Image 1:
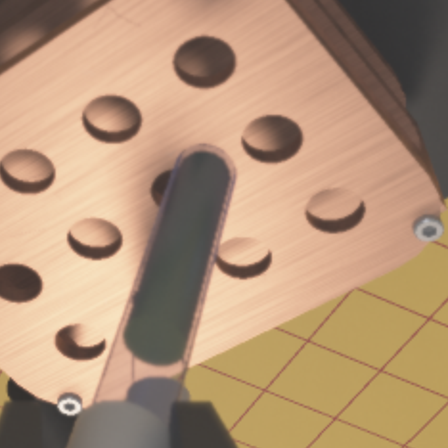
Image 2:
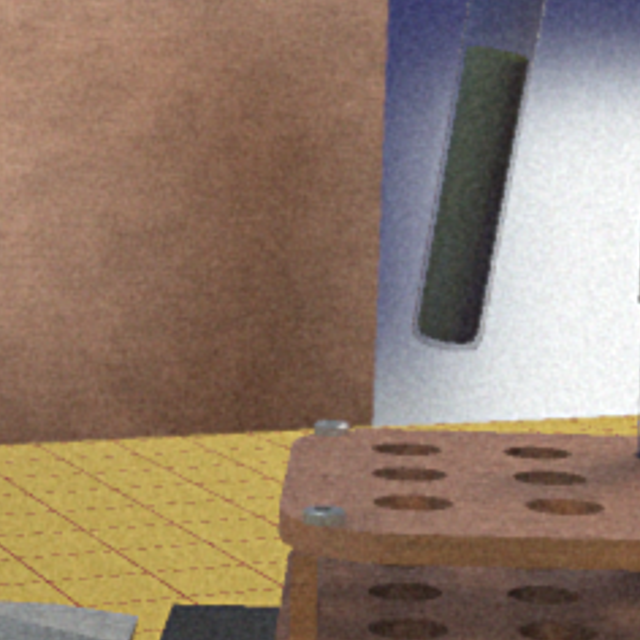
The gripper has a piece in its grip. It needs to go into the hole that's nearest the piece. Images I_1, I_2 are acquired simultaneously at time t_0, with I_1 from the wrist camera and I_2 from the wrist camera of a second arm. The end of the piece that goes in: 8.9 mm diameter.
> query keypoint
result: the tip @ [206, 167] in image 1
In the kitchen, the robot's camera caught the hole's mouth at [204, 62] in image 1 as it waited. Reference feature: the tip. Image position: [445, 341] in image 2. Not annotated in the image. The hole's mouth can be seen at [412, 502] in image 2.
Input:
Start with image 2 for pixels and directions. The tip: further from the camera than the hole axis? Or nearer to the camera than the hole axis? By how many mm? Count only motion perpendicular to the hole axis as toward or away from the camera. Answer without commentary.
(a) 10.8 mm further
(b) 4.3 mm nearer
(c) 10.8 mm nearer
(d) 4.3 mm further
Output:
d

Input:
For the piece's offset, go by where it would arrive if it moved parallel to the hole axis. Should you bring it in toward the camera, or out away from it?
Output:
In toward the camera

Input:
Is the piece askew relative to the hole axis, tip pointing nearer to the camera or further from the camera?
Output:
further

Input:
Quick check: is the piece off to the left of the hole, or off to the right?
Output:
It's off to the right.

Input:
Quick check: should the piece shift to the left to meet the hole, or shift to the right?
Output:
It should shift to the left.

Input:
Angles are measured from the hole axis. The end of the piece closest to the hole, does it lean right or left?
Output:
It leans left.

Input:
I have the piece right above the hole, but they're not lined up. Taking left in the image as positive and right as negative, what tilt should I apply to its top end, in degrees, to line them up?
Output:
8°
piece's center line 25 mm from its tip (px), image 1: [172, 279]
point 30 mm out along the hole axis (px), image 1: [212, 184]
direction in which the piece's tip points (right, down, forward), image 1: [0.30, -0.45, 0.84]
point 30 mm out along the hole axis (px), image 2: [421, 258]
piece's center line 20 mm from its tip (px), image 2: [474, 184]
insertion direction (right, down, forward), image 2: [-0.04, 0.99, 0.12]
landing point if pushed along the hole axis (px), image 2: [439, 496]
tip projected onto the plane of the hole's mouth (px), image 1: [202, 91]
